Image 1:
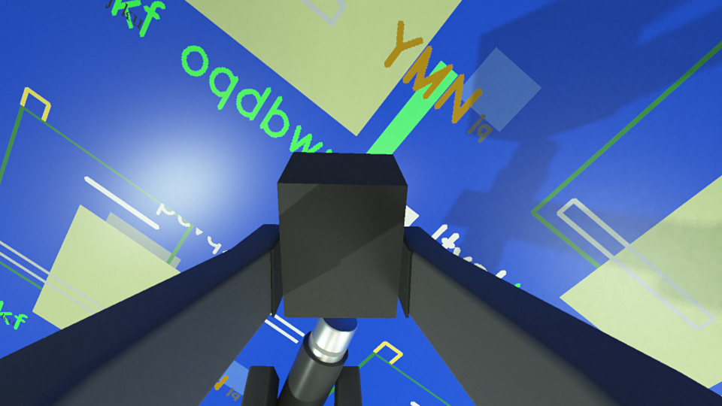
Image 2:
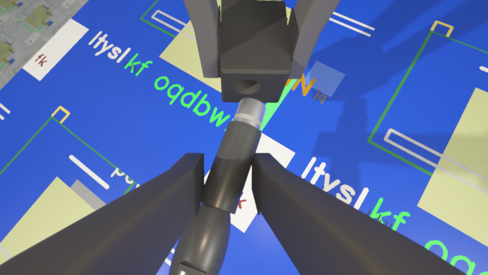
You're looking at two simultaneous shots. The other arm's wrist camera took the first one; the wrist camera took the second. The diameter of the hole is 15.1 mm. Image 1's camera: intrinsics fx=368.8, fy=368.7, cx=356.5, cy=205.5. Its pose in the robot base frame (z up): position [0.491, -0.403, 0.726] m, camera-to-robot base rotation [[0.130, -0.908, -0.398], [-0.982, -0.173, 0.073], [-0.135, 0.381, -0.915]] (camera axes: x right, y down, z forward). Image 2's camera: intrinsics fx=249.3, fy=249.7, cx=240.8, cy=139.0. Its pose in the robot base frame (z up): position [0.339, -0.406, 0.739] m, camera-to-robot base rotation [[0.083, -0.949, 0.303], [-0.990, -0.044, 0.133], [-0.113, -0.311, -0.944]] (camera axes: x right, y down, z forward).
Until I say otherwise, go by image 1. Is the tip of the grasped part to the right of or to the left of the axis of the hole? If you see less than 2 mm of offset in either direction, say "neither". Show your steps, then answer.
Tip at (339, 317), hole at (331, 293)
Gap along the axis ≈ 10.8 mm
Pushed straight in, it lands at (340, 293)
Its miss has a component of 8.8 px to the right
Scale that way ≈ 2.79 px/mm
Offset = 8.8 / 2.79 = 3.2 mm
=> right

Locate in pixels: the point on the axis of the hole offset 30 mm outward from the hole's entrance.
(330, 357)

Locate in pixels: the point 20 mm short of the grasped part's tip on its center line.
(321, 356)

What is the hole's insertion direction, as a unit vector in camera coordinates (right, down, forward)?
[0.03, -0.92, -0.38]

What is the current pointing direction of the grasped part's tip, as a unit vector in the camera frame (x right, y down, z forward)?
[0.37, -0.86, -0.35]

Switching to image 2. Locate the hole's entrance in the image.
(247, 87)

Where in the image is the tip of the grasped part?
(253, 105)

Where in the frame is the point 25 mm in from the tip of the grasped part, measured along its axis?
(238, 146)

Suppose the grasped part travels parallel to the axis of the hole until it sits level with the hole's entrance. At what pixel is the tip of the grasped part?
(252, 87)
